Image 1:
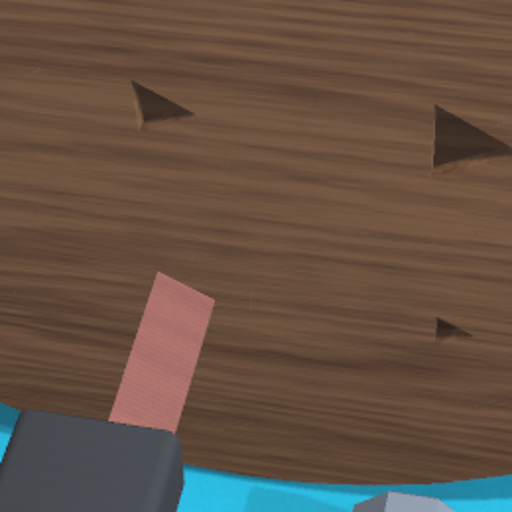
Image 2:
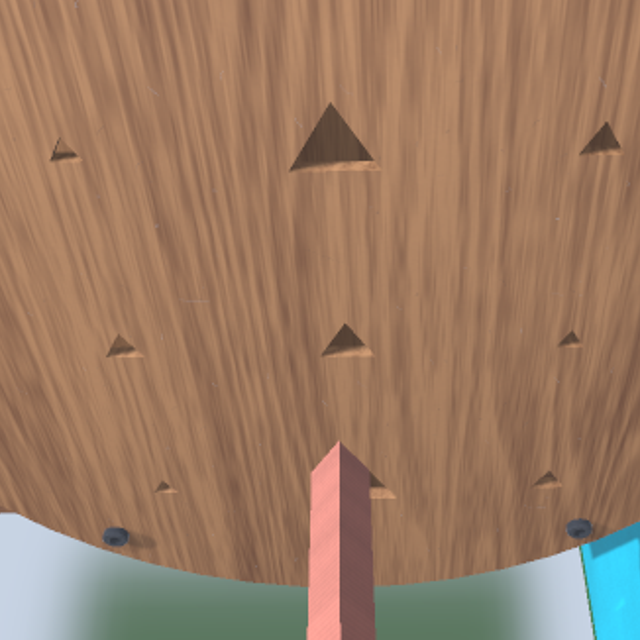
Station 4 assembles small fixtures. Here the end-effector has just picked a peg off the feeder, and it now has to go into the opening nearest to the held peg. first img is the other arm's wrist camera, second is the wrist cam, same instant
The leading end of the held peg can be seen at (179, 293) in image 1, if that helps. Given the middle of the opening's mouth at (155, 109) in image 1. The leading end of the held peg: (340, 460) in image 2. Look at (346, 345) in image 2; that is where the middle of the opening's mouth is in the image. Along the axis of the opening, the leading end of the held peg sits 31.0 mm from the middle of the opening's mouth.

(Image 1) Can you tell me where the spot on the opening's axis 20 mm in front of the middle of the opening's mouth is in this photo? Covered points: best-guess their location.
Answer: (116, 215)

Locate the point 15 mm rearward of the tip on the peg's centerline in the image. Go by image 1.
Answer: (148, 390)

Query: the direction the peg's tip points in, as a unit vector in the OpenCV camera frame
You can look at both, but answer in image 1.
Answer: [0.21, -0.81, 0.55]

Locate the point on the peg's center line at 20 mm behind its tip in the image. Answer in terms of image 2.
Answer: (340, 605)

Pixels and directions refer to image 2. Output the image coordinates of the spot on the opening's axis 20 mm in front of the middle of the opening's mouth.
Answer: (342, 441)

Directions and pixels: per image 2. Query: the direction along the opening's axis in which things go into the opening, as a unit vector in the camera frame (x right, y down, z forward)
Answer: [-0.01, -0.59, 0.81]

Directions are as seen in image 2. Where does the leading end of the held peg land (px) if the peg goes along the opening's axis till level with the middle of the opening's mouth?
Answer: (347, 301)

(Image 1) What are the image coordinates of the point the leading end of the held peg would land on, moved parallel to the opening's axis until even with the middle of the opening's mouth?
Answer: (233, 122)

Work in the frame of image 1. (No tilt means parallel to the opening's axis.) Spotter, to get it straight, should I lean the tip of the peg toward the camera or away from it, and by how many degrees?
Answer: Away from the camera, 3°

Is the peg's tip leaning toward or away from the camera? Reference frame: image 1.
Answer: It's leaning toward the camera.

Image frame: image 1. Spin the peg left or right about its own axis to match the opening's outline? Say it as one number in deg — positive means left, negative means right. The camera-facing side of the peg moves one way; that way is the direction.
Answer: 1
